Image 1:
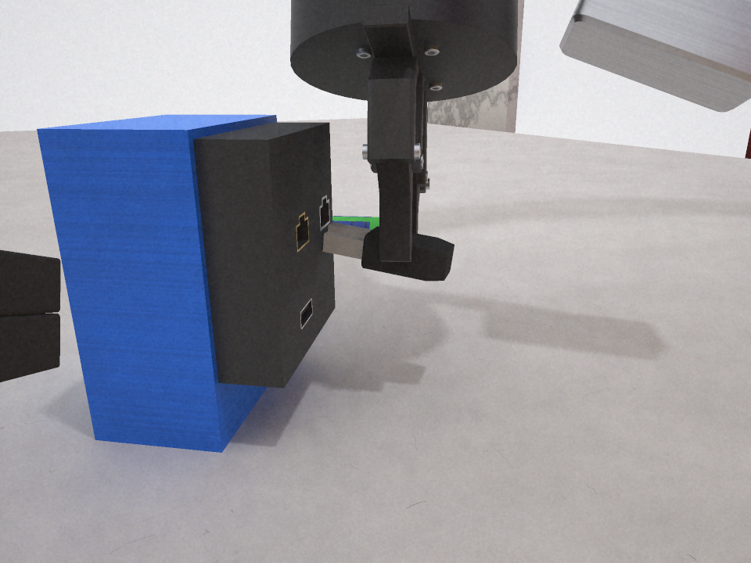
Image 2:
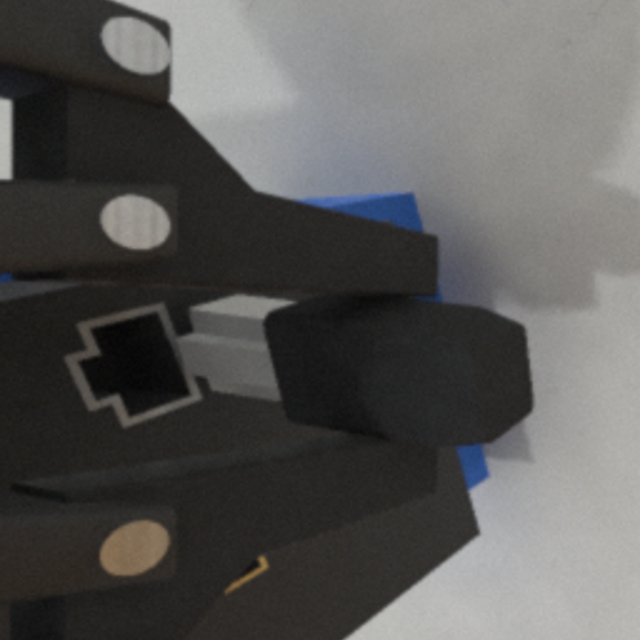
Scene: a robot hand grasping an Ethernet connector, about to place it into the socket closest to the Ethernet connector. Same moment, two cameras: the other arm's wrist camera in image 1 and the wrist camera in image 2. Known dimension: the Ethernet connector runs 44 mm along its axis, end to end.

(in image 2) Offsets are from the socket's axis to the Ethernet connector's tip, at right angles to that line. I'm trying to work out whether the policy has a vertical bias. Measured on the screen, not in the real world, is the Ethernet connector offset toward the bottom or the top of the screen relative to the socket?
Top
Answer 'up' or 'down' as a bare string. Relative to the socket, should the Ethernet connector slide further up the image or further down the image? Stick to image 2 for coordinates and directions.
down
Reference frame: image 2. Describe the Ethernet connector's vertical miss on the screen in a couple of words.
Too far up
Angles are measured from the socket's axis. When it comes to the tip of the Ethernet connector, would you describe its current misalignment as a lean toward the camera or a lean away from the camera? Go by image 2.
Toward
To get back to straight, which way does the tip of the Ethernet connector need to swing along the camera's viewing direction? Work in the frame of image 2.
Away from the camera
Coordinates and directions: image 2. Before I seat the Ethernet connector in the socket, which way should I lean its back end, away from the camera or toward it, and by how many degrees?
Toward the camera, by 9 degrees.
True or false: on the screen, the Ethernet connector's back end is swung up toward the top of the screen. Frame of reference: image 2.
False
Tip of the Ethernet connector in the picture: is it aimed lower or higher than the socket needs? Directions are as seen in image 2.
higher
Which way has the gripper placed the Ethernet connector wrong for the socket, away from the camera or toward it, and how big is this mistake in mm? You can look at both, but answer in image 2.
Away from the camera, 7.7 mm.
